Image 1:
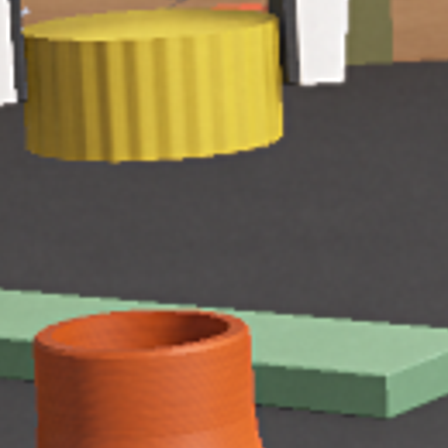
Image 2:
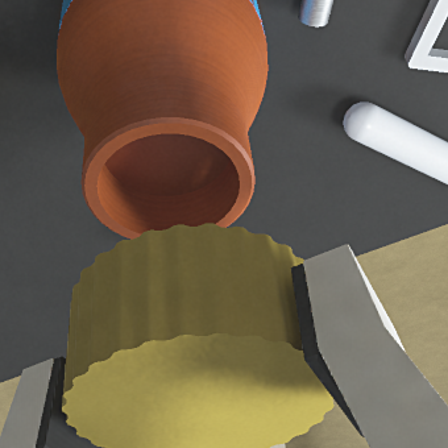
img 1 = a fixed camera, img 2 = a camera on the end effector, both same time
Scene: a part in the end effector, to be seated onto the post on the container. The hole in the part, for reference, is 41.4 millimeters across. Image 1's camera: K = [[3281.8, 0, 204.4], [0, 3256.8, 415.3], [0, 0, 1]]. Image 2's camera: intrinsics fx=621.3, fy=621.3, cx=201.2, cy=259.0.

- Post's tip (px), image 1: [140, 330]
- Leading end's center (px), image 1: [154, 140]
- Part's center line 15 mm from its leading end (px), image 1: [150, 58]
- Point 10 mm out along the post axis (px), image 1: [137, 276]
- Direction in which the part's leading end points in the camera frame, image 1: [0.05, 0.97, 0.23]
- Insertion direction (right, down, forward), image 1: [0.05, 0.97, 0.23]
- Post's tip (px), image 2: [169, 190]
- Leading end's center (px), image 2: [194, 306]
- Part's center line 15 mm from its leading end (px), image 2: [199, 375]
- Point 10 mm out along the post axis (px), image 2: [170, 221]
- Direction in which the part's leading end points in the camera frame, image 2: [-0.07, -0.77, 0.64]
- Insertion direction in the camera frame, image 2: [-0.07, -0.77, 0.64]
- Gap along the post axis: 35 mm
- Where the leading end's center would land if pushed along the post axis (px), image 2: [185, 181]
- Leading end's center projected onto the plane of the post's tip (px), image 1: [165, 328]

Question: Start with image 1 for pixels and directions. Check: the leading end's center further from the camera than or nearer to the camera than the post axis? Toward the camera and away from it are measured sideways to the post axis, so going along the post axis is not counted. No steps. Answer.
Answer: Further
